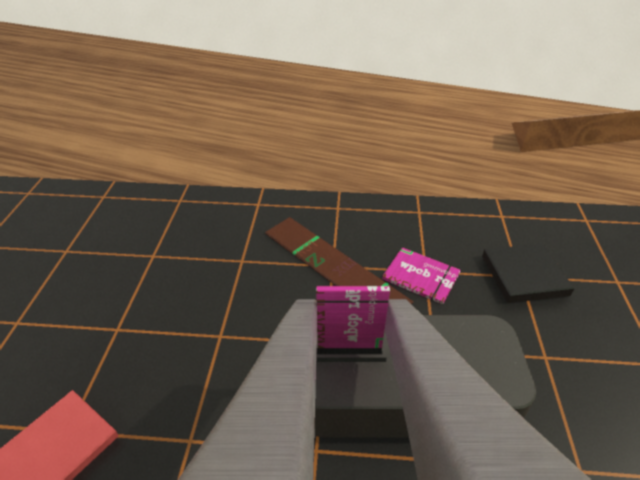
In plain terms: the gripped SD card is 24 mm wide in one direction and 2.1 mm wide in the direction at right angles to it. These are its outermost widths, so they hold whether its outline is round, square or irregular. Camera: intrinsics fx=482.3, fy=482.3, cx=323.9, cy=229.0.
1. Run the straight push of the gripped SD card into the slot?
Yes. It's lined up and straight, so guide it straight in.
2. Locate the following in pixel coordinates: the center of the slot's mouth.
[349, 351]
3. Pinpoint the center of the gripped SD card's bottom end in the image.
[349, 345]
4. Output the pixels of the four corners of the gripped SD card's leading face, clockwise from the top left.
[317, 343], [381, 343], [382, 348], [317, 348]
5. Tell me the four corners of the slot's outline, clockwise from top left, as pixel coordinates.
[316, 348], [381, 348], [382, 354], [316, 354]
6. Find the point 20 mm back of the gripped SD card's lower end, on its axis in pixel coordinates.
[351, 311]
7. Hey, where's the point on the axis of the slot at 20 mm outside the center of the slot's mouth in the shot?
[351, 317]
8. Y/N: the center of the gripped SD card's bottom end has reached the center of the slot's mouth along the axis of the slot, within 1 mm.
No
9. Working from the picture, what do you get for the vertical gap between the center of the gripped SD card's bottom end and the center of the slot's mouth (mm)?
3.0
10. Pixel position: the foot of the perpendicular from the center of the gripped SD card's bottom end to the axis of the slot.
[349, 346]
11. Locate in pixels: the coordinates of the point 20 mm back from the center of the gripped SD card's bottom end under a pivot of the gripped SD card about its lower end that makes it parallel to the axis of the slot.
[351, 311]
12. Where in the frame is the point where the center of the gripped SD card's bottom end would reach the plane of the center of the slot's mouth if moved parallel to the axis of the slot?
[349, 350]
